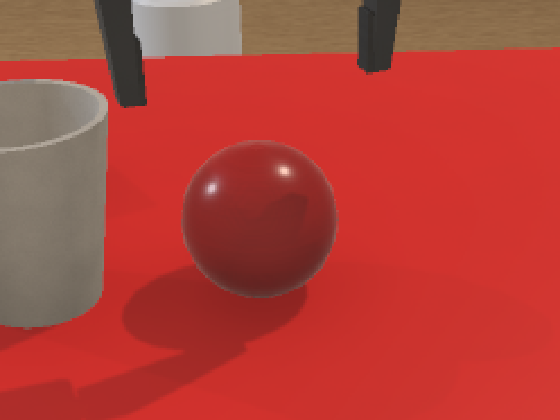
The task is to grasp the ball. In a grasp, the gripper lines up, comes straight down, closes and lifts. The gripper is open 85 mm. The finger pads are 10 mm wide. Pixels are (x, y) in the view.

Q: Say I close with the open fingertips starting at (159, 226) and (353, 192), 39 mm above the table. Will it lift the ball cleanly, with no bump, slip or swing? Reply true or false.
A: true
